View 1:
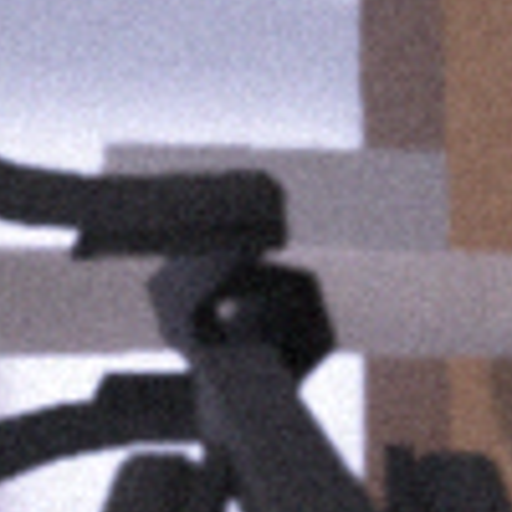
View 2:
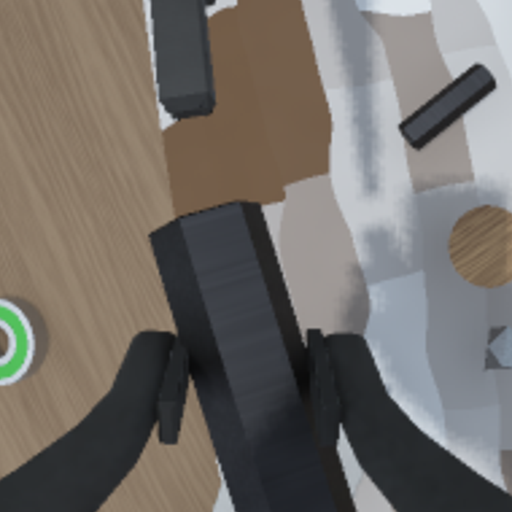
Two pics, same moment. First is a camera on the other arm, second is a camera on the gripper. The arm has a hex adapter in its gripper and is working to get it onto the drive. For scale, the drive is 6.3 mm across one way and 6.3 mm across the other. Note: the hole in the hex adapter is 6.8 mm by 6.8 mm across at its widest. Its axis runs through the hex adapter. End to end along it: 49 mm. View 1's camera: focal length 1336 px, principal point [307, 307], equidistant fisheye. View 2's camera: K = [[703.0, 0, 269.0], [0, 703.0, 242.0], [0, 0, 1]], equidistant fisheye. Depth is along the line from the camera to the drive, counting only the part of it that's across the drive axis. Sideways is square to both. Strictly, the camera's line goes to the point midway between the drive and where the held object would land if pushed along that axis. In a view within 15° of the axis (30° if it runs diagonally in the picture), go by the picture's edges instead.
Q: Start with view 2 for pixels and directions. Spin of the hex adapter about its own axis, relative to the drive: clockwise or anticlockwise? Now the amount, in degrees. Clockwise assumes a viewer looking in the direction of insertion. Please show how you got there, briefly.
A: Across its leading end, its midline runs from [151, 232] to [256, 202]
Matched to the drive, that would run from [152, 234] to [257, 200]
So it's rolled about 15° clockwise
Answer: clockwise, 15°

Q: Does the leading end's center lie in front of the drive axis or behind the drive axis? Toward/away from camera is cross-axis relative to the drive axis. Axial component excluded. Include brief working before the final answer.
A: View 2: leading end at [204, 217], drive at [189, 114]
View 1: leading end at [263, 331], drive at [232, 378]
Let g be the gap along the axis, d the offset away from view 2's camera, and s the offset to the right in view 2
s ≈ 0.5 mm
In view 2 it looks 13.3 mm out along the axis: 0.96 g + 0.28 d = 13.3
In view 1 it looks 4.5 mm across the axis (right is positive): 0.96 d - 0.28 s = 4.5
Solving: g = 12.4 mm, d = 4.8 mm
Answer: behind

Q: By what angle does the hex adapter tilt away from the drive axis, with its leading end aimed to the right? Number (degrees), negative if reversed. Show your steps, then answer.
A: Leading end at [204, 217]
30 mm back along its center line: [274, 442]
If it were straight, that would be at [232, 450]
The difference has a component of 42.3 px to the right
At about 7.87 px/mm, that's 42.3 / 7.87 = 5.4 mm
Its rear end leans asin(5.4 / 30) = 10° that way, so its leading end points to the left
Answer: -10

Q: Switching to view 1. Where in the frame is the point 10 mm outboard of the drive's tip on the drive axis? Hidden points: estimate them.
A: [214, 344]

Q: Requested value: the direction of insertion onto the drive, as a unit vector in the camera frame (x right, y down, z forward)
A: [0.21, 0.25, -0.94]

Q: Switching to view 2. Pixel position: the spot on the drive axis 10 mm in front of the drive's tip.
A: [197, 193]

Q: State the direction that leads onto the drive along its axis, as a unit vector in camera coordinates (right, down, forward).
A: [-0.12, -0.99, 0.09]

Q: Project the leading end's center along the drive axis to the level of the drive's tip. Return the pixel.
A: [194, 124]

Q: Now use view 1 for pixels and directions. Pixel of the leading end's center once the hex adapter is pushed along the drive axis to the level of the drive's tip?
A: [290, 371]
